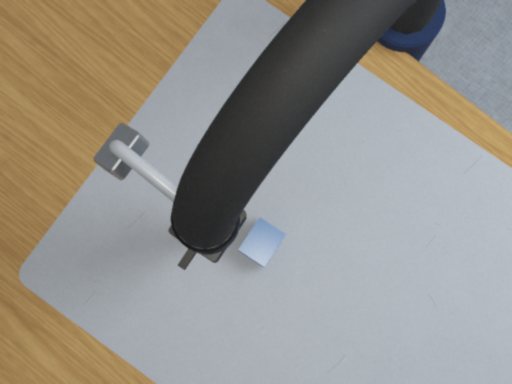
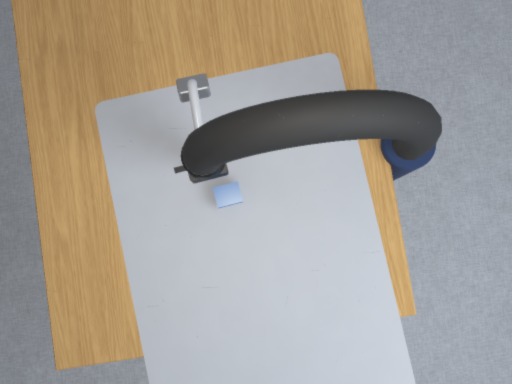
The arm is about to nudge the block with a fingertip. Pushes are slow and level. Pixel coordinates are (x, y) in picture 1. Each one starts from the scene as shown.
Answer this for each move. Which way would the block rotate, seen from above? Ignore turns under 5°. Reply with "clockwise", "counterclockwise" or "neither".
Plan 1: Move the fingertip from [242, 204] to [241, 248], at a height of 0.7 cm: counterclockwise
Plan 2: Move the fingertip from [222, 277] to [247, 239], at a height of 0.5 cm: clockwise
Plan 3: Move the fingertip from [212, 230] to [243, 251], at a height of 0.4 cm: counterclockwise
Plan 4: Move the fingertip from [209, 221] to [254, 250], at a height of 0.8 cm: counterclockwise
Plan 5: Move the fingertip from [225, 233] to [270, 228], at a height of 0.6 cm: clockwise
